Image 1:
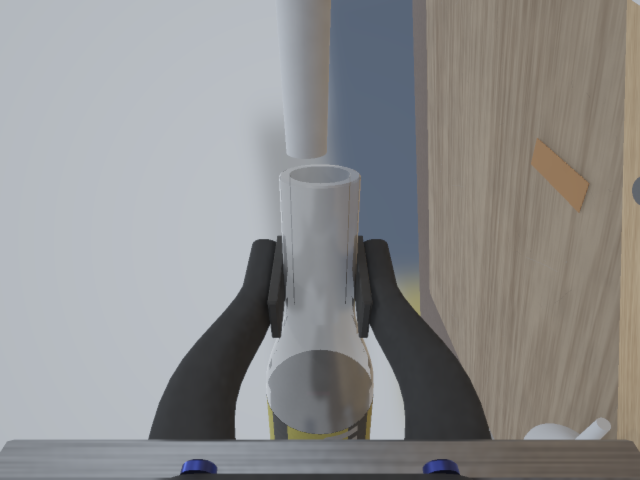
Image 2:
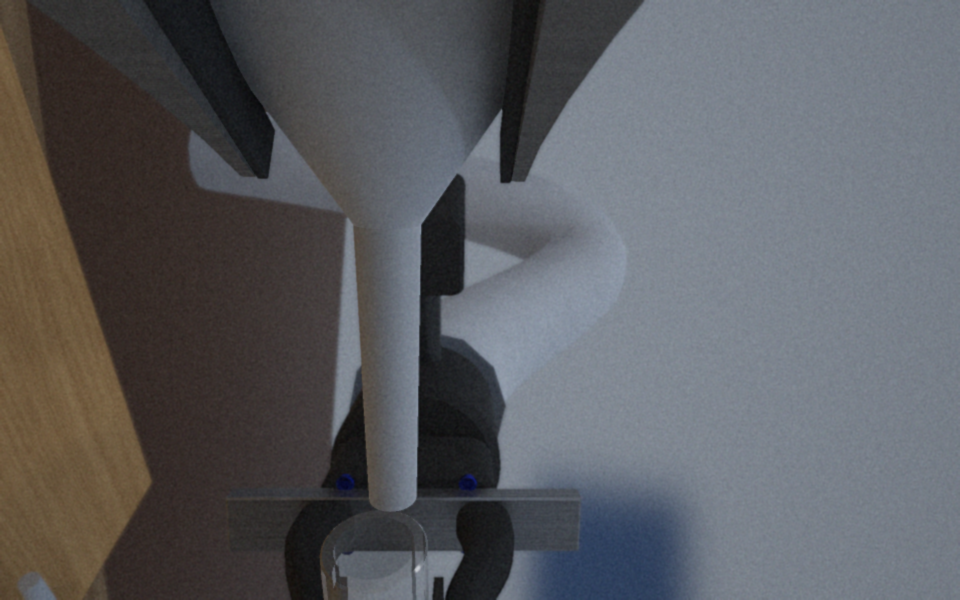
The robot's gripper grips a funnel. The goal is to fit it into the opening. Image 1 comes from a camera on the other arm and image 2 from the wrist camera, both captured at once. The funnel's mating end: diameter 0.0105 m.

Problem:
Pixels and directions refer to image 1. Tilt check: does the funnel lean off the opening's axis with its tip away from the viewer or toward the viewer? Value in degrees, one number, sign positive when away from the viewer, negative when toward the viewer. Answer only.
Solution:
6
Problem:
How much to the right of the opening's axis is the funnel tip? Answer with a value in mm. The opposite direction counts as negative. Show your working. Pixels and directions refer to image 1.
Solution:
Tip at [306, 152], opening at [320, 174]
Gap along the axis ≈ 6.2 mm
Pushed straight in, it lands at [307, 181]
Its miss has a component of 12.9 px to the left
Scale that way ≈ 4.49 px/mm
Offset = 12.9 / 4.49 = 2.9 mm
So: -2.9
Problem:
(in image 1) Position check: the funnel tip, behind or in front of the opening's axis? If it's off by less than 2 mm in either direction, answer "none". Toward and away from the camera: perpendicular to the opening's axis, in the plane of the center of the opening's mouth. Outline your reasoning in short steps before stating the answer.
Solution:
Image 1: tip at [306, 152], opening at [320, 174]
Image 2: tip at [393, 496], opening at [374, 546]
Let g be the gap along the axis, d the offset away from image 1's camera, and s the offset to the right in image 1
s ≈ -2.9 mm
In image 1 it looks 4.5 mm out along the axis: 0.96 g + 0.27 d = 4.5
In image 2 it looks 7.8 mm out along the axis: 0.71 g - 0.69 d + 0.13 s = 7.8
Solving: g = 6.2 mm, d = -5.5 mm
So: In front
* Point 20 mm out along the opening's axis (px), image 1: [320, 79]
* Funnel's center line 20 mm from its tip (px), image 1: [304, 44]
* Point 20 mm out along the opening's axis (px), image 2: [368, 452]
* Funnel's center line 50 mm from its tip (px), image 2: [387, 220]
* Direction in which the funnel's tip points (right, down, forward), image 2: [-0.02, 0.96, 0.27]
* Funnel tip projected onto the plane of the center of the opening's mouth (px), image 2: [394, 523]
